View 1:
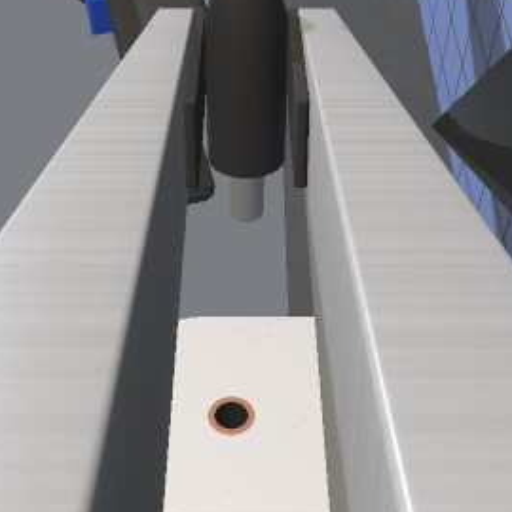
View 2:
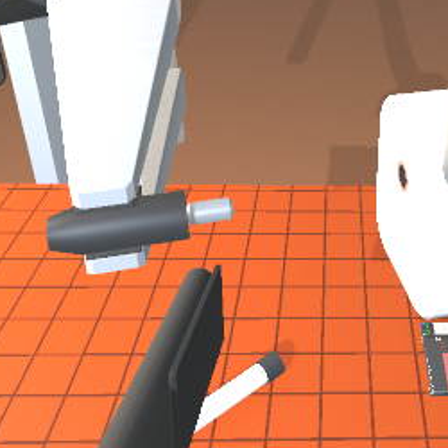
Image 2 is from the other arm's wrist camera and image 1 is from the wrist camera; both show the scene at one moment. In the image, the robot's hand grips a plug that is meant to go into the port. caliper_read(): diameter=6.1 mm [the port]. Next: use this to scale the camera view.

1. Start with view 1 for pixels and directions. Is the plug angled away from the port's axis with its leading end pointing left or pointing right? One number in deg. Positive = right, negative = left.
0
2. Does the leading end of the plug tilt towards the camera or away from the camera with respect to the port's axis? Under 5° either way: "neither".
neither
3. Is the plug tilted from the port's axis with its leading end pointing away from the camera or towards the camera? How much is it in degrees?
0°
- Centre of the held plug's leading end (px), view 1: (246, 214)
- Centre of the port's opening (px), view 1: (231, 415)
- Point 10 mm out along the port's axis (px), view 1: (231, 373)
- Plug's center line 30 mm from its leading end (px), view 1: (246, 45)
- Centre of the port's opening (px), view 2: (402, 176)
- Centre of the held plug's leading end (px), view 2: (232, 207)
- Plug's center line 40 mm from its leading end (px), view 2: (58, 232)
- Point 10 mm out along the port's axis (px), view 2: (366, 181)
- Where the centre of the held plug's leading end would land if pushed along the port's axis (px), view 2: (401, 183)
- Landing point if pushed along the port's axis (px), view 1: (246, 418)
